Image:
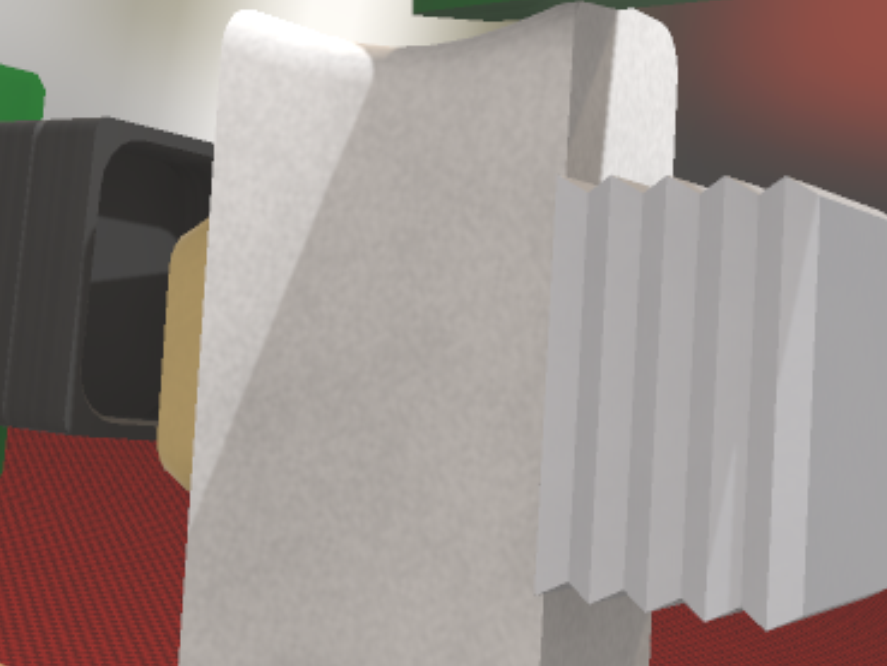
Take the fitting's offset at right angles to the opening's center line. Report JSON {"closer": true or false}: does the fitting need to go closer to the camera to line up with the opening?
{"closer": false}
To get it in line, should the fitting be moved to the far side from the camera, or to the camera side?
To the far side from the camera, 1.5 mm.
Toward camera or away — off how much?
1.5 mm toward the camera.
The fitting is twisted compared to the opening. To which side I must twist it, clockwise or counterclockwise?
Clockwise
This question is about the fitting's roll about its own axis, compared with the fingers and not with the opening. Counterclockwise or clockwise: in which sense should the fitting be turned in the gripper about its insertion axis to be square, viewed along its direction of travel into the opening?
Counterclockwise
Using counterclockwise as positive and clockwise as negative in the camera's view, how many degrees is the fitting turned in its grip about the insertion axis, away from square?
-6°
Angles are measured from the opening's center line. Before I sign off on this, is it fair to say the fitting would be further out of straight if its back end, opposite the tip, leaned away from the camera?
Yes
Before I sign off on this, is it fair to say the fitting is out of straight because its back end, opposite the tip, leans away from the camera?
Yes
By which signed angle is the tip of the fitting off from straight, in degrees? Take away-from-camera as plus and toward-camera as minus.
-8°
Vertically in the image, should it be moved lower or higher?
Higher
